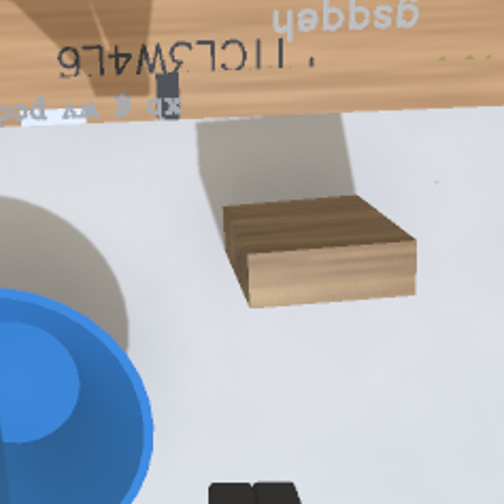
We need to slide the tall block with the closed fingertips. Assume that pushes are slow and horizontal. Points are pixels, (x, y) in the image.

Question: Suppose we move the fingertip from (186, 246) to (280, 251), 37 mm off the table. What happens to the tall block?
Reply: It slides along with almost no turn.
